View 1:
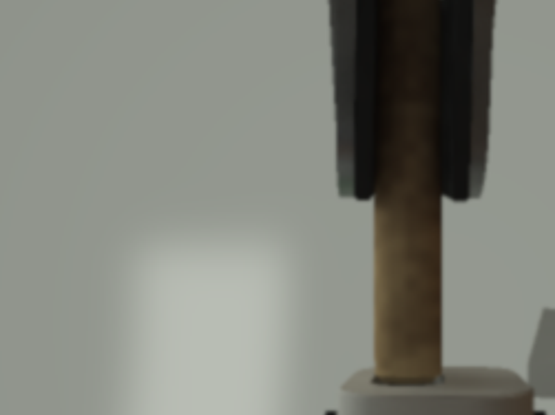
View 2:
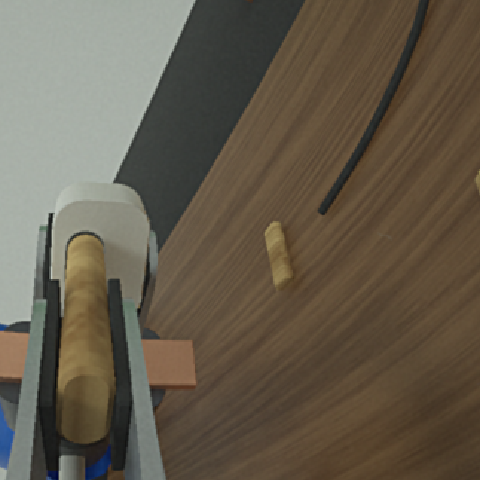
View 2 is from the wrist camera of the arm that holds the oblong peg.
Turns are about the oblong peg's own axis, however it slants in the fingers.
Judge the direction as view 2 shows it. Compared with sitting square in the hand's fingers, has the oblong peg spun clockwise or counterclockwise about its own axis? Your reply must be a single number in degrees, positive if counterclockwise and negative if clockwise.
-4
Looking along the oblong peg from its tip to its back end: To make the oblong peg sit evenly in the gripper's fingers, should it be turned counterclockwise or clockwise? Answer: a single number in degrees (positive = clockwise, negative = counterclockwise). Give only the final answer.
+4
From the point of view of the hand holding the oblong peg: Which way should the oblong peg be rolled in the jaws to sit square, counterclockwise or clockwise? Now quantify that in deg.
counterclockwise, 4°
